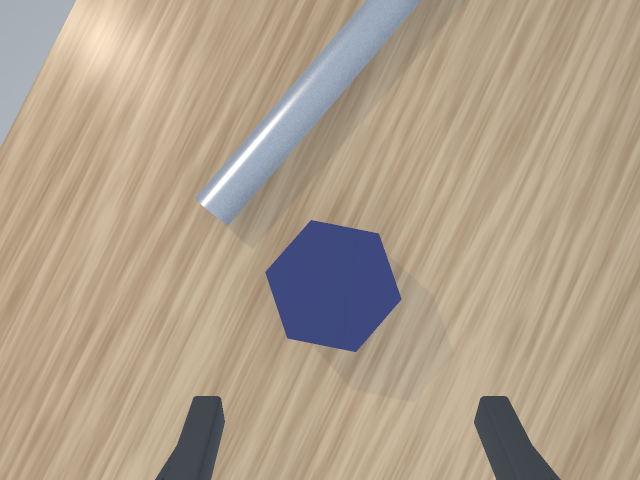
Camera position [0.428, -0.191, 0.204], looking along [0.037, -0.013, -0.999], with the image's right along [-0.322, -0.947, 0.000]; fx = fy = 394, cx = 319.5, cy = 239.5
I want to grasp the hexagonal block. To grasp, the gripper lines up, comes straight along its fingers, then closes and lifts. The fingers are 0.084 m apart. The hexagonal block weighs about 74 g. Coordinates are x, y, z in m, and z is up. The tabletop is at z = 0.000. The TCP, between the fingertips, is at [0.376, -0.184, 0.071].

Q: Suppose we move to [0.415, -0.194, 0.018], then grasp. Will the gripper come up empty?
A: No.

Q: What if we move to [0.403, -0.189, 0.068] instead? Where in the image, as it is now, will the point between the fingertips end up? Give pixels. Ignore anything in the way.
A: [337, 326]

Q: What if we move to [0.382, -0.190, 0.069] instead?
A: [361, 384]
